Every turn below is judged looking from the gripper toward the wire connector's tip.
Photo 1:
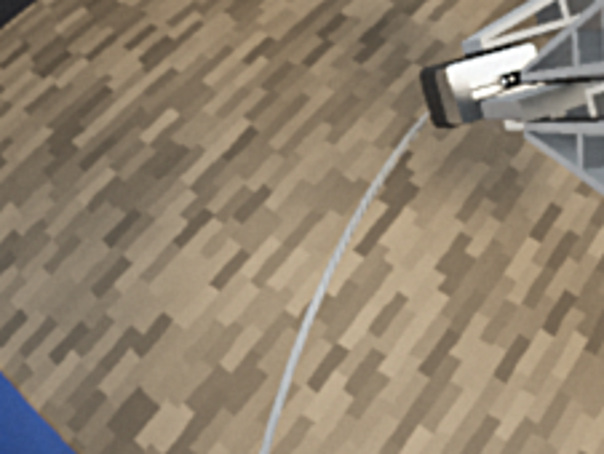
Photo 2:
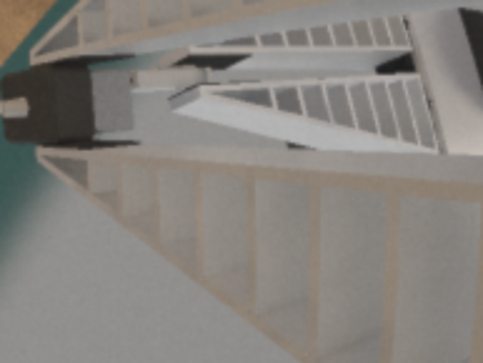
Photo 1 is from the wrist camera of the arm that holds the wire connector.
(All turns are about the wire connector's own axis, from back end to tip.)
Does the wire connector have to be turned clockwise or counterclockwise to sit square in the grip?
clockwise
